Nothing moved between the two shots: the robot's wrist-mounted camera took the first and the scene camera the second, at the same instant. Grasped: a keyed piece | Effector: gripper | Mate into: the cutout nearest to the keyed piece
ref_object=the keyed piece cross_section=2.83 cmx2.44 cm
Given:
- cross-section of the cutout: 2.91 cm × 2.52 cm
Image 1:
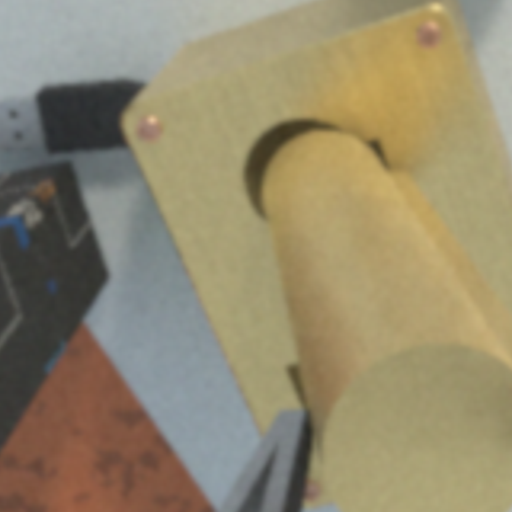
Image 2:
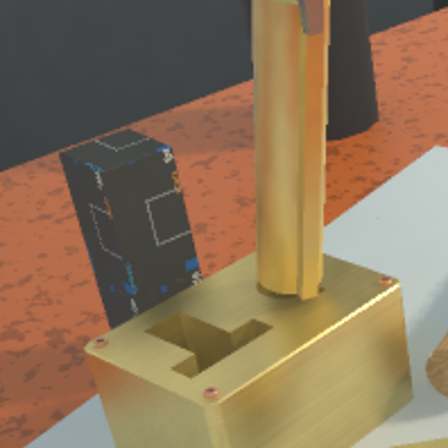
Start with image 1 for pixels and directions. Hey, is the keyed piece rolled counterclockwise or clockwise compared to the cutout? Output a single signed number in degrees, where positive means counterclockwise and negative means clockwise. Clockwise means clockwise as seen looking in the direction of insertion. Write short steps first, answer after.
Across its tip, its midline runs from [252, 196] to [396, 186]
Matched to the cutout, that would run from [257, 217] to [392, 165]
So it's rolled about 18° clockwise
Answer: -18

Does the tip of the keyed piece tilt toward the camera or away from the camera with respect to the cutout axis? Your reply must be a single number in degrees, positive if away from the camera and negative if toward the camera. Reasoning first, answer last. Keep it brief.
Tip at [325, 191]
50 mm back along its center line: [358, 270]
If it were straight, that would be at [299, 297]
The difference has a component of 38.4 px toward the camera
At about 5.82 px/mm, that's 38.4 / 5.82 = 6.6 mm
Its back end leans asin(6.6 / 50) = 8° that way, so its tip points away from the camera
Answer: 8

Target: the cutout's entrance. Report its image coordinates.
[306, 179]

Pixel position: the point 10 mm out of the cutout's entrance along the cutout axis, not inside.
[301, 195]

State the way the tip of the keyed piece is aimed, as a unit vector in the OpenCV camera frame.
[-0.20, -0.30, 0.93]

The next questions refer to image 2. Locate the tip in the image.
[289, 275]

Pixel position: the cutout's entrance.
[288, 282]

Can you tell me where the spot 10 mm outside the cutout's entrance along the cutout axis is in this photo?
[284, 259]

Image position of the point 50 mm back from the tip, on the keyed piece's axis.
[290, 160]

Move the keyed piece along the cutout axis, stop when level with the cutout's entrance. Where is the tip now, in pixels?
[291, 286]

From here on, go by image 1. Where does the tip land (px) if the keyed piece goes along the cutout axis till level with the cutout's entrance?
[327, 183]

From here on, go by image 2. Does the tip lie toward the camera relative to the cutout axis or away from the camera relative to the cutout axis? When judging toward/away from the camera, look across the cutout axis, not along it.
Toward

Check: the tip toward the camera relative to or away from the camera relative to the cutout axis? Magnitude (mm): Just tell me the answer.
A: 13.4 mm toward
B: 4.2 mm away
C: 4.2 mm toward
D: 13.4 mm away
C
